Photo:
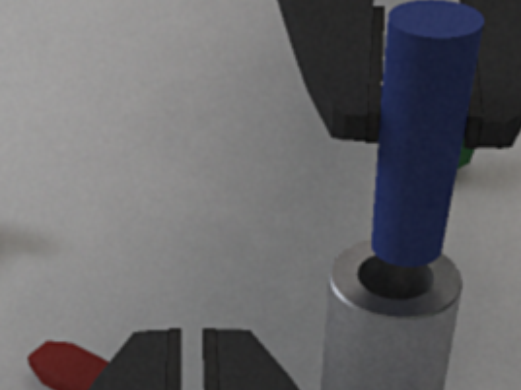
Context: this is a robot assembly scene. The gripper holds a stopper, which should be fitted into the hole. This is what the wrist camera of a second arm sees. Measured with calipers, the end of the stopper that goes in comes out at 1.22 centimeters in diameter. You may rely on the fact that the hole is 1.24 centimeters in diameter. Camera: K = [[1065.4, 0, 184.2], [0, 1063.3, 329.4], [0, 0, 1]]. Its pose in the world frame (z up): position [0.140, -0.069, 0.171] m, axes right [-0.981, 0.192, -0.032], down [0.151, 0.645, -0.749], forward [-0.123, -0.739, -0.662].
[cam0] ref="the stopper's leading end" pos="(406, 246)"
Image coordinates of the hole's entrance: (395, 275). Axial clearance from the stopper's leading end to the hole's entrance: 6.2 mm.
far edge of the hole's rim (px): (398, 252)
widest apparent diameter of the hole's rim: 77 px
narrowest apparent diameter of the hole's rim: 47 px
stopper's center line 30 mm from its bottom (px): (428, 71)
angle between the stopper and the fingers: 88°
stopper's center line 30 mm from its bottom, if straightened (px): (429, 75)
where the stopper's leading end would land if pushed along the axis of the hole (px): (402, 276)
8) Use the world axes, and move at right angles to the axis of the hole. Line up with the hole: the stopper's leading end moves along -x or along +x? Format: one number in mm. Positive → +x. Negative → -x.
1.0
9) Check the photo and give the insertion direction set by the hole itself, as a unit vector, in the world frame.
[0.00, 0.00, -1.00]
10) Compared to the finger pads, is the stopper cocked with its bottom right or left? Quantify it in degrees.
0°
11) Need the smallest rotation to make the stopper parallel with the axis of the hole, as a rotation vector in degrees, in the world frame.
[-2, 1, 0]
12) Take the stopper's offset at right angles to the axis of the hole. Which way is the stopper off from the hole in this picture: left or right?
right
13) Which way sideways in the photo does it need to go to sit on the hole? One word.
left
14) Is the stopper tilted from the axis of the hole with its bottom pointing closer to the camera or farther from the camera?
closer
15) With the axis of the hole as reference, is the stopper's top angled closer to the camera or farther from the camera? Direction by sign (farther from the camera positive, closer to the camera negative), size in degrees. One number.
2
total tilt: 2°
